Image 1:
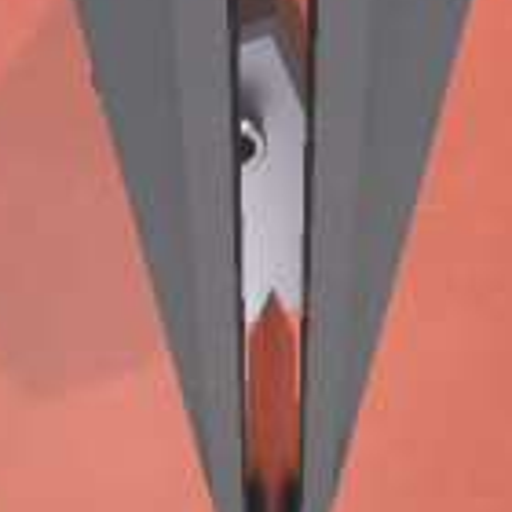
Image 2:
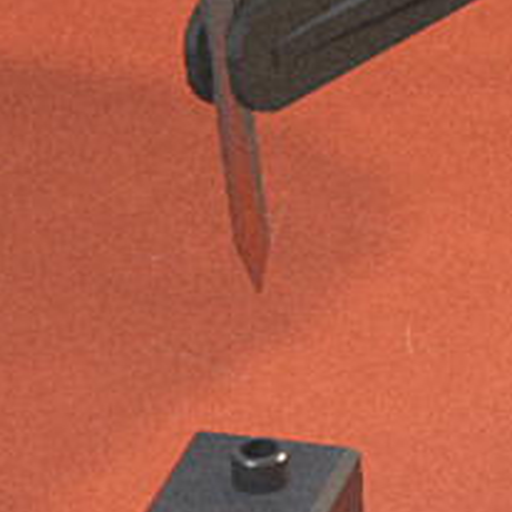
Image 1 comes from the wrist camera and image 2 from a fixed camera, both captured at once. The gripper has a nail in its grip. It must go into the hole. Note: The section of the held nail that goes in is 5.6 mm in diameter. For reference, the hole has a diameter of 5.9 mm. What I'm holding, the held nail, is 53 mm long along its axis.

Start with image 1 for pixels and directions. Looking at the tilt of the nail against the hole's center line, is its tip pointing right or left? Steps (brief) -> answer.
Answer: Tip at [272, 291]
30 mm back along its center line: [272, 483]
If it were straight, that would be at [299, 482]
The difference has a component of 26.5 px left
At about 9.28 px/mm, that's 26.5 / 9.28 = 2.9 mm
Its back end leans asin(2.9 / 30) = 6° that way, so its tip points right
Answer: right
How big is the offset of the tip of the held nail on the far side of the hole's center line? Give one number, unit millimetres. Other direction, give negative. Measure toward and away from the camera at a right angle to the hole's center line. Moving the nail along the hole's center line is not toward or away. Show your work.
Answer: Image 1: tip at [272, 291], hole at [235, 149]
Image 2: tip at [259, 291], hole at [258, 448]
Let g be the gap along the axis, d the offset away from image 1's camera, and s the offset to the right in image 1
s ≈ 2.4 mm
In image 1 it looks 18.0 mm out along the axis: 0.6 g + 0.8 d - 0.01 s = 18.0
In image 2 it looks 23.2 mm out along the axis: 0.87 g - 0.42 d - 0.27 s = 23.2
Solving: g = 28.1 mm, d = 1.4 mm
Answer: 1.4
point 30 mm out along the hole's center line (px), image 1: [253, 297]
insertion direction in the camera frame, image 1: [-0.10, -0.83, 0.55]
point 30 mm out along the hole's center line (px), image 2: [249, 274]
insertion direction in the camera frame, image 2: [0.03, 0.87, 0.50]
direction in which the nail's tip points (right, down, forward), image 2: [0.10, 0.89, 0.45]
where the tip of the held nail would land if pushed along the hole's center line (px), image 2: [268, 456]
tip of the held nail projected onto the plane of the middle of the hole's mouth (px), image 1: [253, 154]
